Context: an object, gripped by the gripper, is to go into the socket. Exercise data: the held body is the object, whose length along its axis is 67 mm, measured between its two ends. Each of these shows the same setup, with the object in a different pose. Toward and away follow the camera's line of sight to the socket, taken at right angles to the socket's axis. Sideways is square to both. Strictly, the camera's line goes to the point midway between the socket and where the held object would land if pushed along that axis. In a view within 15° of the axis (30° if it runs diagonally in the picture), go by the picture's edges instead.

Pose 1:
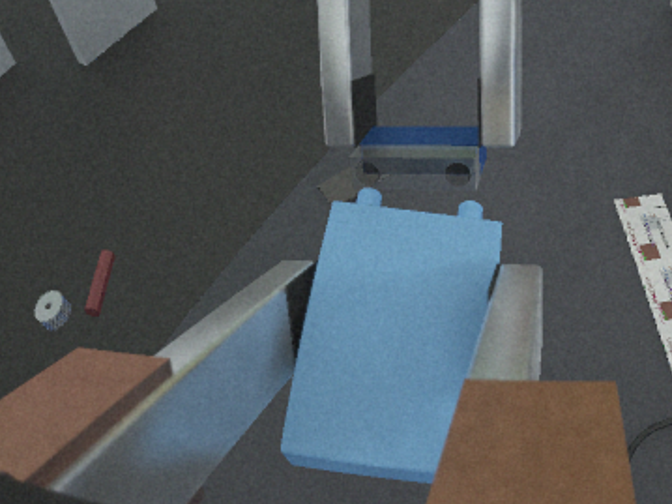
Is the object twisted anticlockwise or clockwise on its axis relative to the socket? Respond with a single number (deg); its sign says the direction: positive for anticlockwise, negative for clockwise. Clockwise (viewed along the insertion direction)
-12

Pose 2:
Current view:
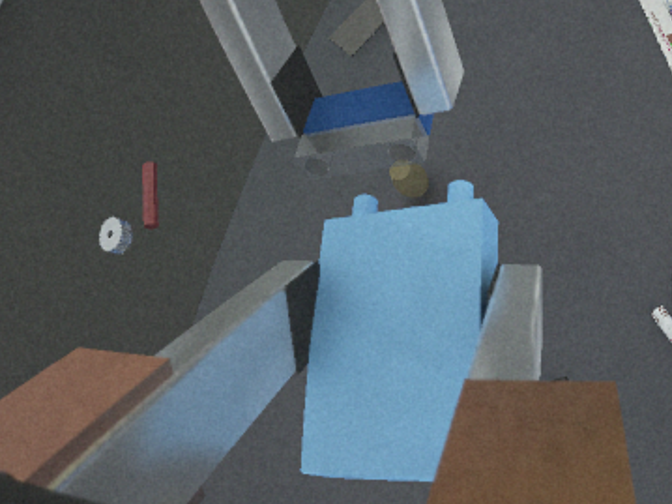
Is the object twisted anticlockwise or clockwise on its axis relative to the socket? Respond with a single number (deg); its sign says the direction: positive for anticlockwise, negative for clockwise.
1

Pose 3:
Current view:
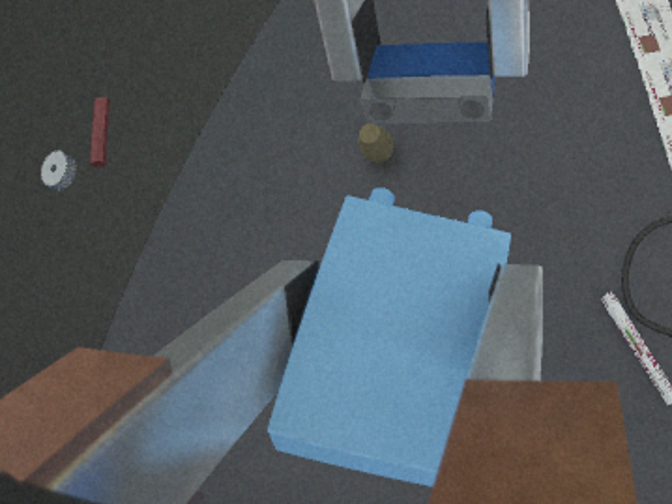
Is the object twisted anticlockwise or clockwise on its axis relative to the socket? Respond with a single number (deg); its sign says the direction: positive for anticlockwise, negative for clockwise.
-15
